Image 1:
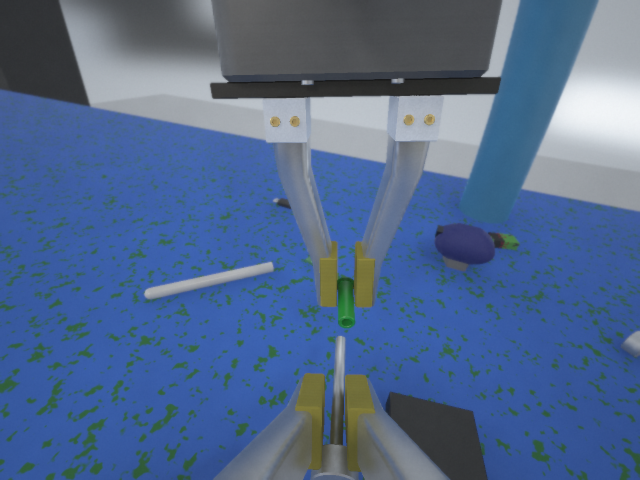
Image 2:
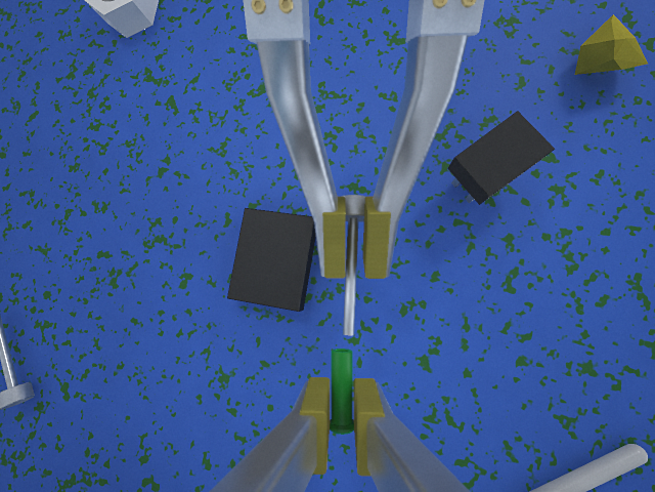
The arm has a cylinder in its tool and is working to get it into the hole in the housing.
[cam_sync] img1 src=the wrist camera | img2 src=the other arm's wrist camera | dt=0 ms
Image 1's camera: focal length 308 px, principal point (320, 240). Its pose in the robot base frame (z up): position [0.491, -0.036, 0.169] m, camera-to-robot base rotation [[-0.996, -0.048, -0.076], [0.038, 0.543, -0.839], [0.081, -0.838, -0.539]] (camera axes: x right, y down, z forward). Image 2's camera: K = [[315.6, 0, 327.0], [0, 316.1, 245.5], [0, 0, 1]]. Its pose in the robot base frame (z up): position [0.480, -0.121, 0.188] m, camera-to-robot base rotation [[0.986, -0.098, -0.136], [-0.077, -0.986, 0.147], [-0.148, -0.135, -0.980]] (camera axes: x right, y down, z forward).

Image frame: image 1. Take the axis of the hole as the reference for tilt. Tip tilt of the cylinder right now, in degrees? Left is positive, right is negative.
-2.6°

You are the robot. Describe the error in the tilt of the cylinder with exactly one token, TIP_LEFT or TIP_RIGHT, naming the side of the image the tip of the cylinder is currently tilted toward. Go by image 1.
TIP_RIGHT

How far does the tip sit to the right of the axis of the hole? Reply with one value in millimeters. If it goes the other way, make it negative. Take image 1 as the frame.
-3.2

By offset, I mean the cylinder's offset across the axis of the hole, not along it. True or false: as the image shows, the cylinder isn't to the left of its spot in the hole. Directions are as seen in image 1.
False

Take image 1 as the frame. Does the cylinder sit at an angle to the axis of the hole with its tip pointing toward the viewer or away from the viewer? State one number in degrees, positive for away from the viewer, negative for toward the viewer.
0.5

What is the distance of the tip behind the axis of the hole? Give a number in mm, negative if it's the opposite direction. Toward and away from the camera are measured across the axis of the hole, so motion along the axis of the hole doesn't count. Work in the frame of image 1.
5.7

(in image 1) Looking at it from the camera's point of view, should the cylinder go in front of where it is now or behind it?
front
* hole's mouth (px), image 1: (346, 322)
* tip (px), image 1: (340, 339)
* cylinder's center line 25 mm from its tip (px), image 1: (338, 384)
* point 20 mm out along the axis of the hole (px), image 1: (347, 355)
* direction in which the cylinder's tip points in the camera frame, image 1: [0.09, -0.52, 0.85]
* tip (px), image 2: (348, 334)
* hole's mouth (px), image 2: (341, 350)
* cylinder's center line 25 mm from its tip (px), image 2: (350, 278)
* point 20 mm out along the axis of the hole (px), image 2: (341, 303)
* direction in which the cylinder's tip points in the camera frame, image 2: [-0.05, 0.99, -0.12]
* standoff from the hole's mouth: 5.8 mm
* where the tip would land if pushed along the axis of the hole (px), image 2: (348, 347)
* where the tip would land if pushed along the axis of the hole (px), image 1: (340, 330)
